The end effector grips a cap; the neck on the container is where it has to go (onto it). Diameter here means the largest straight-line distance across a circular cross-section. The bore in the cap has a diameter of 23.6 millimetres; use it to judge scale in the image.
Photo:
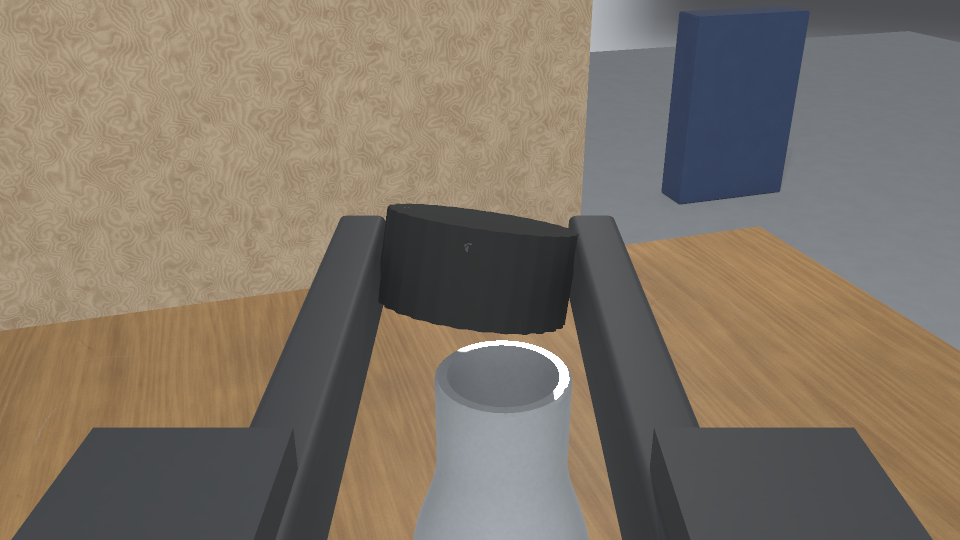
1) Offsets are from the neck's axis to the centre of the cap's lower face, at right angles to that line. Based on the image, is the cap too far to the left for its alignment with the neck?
Yes
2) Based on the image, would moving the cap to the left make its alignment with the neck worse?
Yes
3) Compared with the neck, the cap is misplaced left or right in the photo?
Left
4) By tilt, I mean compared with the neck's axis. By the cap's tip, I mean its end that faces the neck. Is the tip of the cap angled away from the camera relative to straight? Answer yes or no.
no
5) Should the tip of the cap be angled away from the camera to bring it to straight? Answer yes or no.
yes
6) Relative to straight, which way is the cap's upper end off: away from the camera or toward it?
Its upper end is off away from the camera.
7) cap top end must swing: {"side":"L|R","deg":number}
{"side":"L","deg":8}
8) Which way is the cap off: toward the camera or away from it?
Away from the camera, 3 mm.
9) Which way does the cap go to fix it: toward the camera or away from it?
Toward the camera, 3 mm.
